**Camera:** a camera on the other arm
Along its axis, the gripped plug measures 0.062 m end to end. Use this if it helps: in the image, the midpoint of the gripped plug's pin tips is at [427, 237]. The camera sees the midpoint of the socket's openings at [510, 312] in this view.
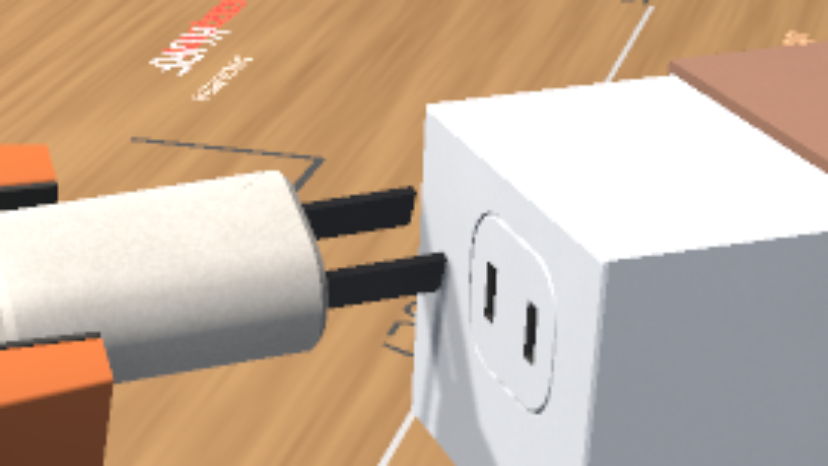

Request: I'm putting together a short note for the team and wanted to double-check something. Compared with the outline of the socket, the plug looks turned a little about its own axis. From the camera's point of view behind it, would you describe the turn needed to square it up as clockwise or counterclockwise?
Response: Counterclockwise
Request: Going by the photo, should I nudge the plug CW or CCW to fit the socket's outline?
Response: Nudge it 24° CCW.
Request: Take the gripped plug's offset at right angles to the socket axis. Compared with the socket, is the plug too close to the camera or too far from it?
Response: Too far
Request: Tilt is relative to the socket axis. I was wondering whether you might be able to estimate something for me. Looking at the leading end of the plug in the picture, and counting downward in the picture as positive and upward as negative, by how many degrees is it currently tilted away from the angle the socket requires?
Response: -2°
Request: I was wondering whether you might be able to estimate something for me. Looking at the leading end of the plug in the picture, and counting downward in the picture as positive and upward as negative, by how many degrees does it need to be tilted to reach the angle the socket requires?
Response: +2°
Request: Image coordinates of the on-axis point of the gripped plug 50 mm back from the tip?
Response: [76, 294]
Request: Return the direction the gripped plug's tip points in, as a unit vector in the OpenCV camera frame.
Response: [0.97, -0.18, 0.15]
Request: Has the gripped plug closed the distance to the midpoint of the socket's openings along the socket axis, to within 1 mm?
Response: yes
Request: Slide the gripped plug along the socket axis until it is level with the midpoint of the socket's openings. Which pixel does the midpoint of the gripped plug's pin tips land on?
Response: [430, 237]
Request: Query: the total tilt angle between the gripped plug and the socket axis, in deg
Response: 2 degrees
